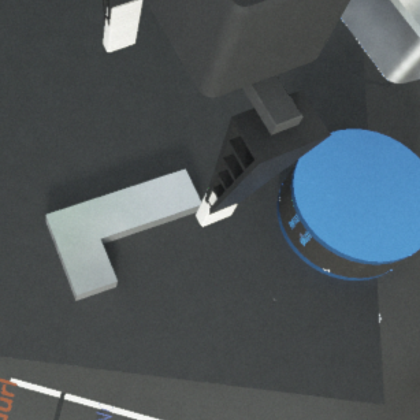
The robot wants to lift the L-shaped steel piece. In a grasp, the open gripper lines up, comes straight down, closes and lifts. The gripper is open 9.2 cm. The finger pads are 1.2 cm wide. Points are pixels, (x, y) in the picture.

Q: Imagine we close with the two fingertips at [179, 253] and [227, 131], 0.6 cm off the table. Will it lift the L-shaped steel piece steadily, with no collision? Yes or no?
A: No
